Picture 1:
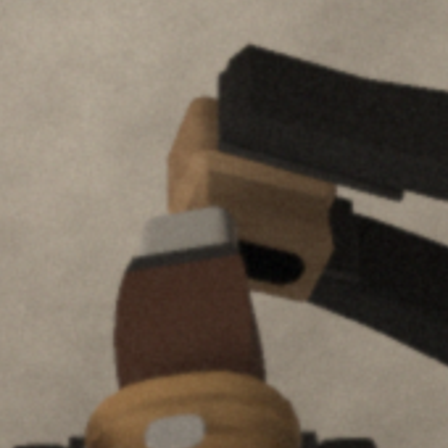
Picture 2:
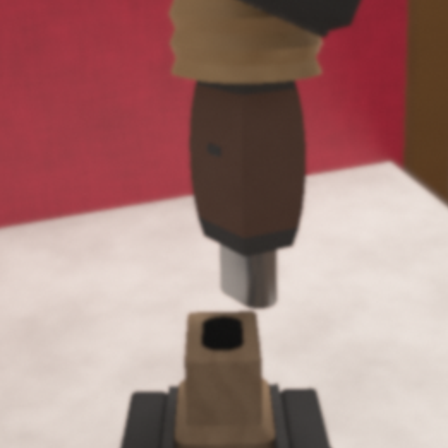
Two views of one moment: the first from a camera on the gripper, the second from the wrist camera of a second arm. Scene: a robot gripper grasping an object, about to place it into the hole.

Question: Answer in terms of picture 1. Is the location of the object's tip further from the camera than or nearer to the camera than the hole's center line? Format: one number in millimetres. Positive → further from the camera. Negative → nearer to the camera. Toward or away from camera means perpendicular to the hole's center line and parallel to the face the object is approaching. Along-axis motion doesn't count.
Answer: -7.2
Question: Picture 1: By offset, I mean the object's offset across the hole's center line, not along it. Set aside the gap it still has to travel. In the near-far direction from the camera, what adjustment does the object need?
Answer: Move it farther from the camera.
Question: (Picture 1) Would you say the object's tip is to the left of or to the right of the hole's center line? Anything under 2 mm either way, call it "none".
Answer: Left
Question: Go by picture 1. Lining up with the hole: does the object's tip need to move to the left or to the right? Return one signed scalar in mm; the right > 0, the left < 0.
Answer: +7.8
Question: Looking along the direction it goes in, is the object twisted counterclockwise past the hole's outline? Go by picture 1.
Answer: Yes.
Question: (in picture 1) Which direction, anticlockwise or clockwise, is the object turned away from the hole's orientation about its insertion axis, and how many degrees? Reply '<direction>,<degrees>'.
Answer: anticlockwise,30
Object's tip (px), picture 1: (188, 226)
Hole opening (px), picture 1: (257, 262)
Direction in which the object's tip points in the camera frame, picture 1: [-0.01, -0.61, 0.79]
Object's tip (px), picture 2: (248, 296)
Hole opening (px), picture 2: (222, 332)
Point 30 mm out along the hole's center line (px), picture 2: (217, 109)
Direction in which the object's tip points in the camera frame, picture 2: [0.03, 0.96, 0.28]
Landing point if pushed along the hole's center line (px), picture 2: (248, 304)
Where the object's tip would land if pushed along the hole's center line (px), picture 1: (188, 220)
